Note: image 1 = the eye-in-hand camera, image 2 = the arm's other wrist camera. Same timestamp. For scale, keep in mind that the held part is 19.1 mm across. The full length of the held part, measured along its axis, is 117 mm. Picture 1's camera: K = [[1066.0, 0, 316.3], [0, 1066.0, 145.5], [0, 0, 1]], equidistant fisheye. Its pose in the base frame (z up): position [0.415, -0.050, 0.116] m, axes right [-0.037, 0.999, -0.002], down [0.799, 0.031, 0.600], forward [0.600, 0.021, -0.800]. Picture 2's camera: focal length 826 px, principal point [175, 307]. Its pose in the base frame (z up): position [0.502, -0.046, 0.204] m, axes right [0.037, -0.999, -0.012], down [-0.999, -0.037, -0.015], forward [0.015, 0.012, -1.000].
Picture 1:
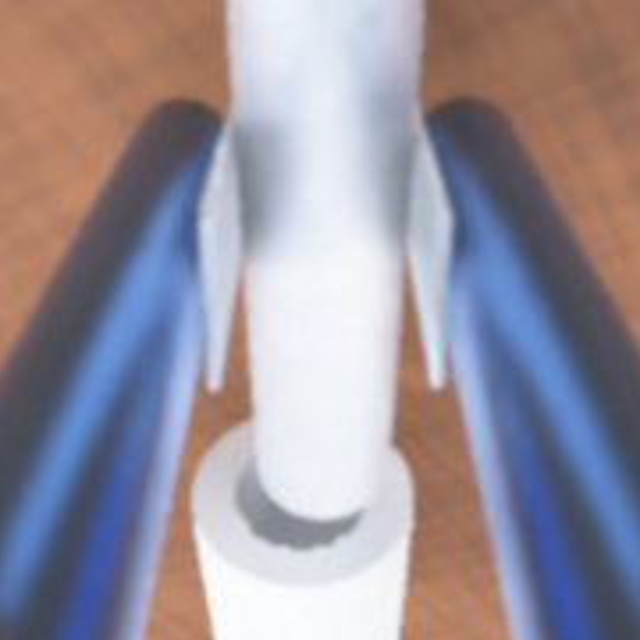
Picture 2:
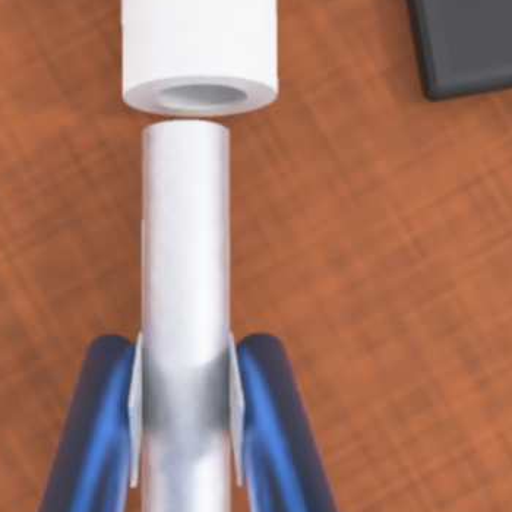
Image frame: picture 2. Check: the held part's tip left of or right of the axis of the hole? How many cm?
left, 0.32 cm
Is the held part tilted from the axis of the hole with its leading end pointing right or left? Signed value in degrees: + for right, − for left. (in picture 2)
0
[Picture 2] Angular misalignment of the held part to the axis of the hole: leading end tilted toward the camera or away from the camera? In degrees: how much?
away, 2 degrees
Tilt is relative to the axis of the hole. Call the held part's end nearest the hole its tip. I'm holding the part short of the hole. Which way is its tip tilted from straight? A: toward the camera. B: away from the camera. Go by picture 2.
B
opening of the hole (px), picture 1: [302, 493]
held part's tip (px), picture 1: [322, 463]
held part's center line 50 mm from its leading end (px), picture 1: [324, 217]
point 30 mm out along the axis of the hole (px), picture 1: [297, 365]
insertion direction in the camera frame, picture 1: [0.01, 0.80, 0.60]
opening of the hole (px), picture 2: [199, 97]
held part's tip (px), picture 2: [185, 132]
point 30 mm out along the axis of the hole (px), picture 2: [201, 233]
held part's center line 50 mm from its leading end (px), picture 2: [185, 359]
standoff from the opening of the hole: 0.77 cm
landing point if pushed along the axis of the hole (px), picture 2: [185, 97]
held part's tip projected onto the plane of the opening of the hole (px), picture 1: [323, 492]
